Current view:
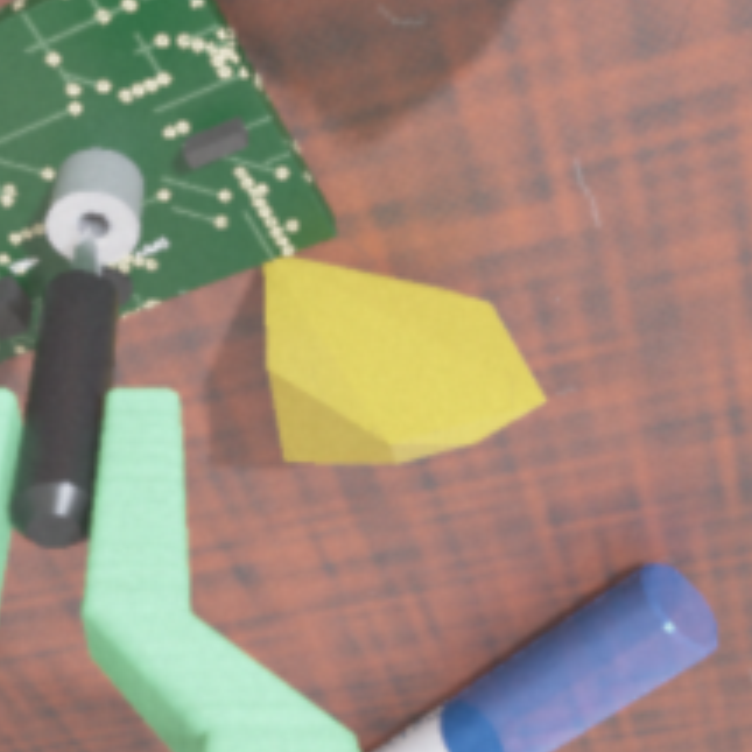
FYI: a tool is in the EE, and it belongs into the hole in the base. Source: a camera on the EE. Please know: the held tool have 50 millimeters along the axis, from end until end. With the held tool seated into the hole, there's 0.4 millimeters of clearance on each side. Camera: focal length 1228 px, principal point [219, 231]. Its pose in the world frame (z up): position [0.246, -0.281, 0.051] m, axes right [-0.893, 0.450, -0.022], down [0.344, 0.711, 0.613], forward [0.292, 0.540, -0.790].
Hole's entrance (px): [92, 229]
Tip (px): [89, 229]
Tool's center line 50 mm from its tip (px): [54, 528]
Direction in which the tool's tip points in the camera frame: [-0.02, -0.58, 0.81]
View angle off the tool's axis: 36°
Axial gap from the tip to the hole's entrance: 2.8 mm
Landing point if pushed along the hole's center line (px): [91, 216]
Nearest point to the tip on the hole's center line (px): [90, 242]
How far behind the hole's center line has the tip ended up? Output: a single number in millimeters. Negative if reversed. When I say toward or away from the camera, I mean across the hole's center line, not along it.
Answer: -2.1
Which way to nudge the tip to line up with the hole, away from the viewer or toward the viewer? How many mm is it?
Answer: Away, 2.1 mm
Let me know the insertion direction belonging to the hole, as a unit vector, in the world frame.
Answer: [0.00, 0.00, -1.00]
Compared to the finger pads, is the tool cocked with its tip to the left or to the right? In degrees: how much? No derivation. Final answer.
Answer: Left, 3°
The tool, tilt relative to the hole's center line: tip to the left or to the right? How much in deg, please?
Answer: Left, 2°
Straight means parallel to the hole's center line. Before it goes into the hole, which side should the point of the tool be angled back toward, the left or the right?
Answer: It should be angled back toward the right.
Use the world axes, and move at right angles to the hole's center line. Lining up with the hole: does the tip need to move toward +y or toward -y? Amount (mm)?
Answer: +y, 1.9 mm
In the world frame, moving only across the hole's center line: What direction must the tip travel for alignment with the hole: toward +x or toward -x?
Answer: +x
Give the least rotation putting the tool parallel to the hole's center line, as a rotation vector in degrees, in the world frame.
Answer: [-1, 3, 0]
